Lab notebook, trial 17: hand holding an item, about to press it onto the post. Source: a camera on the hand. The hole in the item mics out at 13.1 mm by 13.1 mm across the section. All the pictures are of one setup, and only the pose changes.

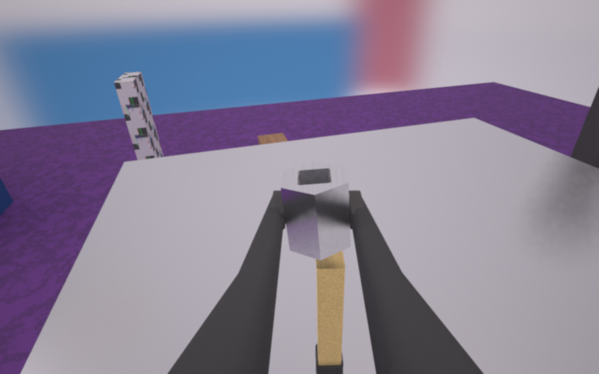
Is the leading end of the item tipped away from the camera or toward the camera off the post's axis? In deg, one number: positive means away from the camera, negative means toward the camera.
-1
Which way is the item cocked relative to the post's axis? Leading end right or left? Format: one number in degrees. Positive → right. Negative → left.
4
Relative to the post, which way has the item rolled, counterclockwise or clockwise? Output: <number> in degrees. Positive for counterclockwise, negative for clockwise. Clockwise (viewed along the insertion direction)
-1
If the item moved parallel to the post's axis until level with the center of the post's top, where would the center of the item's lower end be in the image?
(319, 257)
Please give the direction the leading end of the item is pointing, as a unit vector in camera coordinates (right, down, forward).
[0.09, 0.88, 0.48]

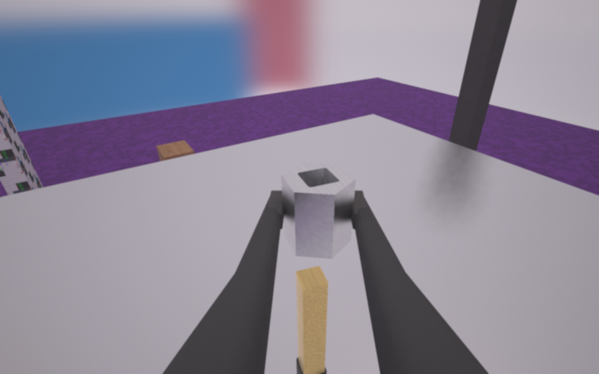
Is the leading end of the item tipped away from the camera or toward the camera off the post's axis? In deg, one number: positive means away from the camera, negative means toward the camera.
0
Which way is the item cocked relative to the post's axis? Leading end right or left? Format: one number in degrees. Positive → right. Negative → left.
0
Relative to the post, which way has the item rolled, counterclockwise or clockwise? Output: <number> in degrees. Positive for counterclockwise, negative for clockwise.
5
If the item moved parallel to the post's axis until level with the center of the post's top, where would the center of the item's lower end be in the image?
(316, 278)
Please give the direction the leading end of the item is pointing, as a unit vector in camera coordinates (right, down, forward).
[0.00, 0.87, 0.50]

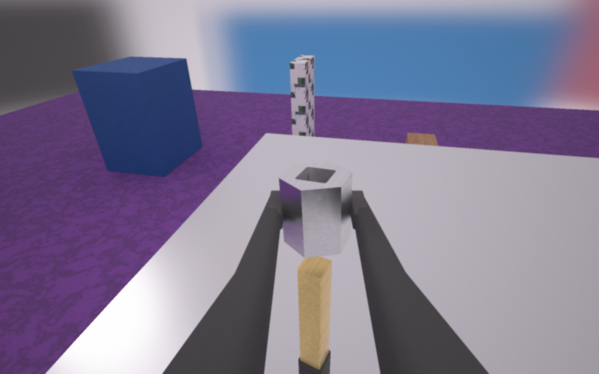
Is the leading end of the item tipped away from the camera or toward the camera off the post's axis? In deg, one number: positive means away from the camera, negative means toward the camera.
-4
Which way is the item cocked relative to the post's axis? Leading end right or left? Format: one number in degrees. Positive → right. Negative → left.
2
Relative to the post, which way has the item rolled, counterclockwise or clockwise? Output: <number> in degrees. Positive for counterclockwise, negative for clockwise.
5
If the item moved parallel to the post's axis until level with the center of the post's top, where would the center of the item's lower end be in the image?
(317, 266)
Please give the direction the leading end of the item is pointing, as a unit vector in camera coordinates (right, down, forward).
[0.04, 0.90, 0.44]

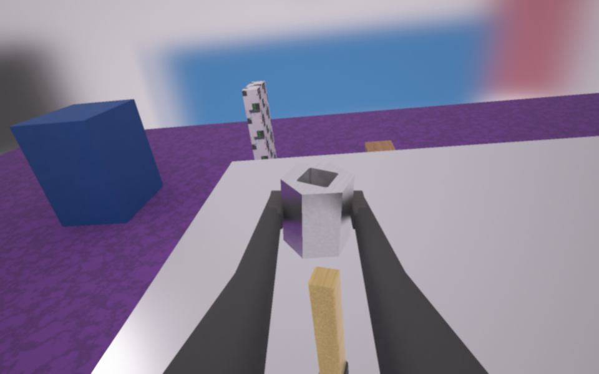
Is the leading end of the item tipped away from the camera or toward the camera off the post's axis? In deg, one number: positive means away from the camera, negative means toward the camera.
3
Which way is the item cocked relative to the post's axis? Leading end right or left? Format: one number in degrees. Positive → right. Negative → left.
-5
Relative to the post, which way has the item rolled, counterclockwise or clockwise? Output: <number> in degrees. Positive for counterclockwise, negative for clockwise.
-6
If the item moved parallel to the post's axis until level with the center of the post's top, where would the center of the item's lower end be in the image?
(321, 278)
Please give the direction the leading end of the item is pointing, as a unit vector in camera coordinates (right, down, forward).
[0.00, 0.87, 0.50]

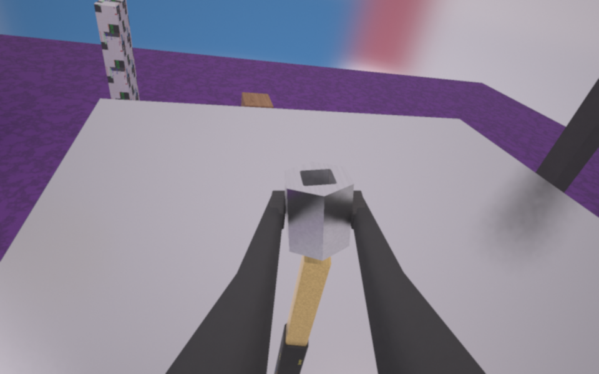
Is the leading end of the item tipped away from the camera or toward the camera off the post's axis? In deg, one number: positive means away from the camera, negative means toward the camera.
-3
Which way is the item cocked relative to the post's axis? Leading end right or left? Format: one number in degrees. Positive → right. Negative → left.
10
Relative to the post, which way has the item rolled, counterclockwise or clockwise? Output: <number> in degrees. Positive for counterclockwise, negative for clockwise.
8
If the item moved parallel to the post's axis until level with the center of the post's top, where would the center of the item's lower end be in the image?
(311, 258)
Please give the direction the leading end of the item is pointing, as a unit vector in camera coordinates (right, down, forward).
[0.00, 0.87, 0.50]
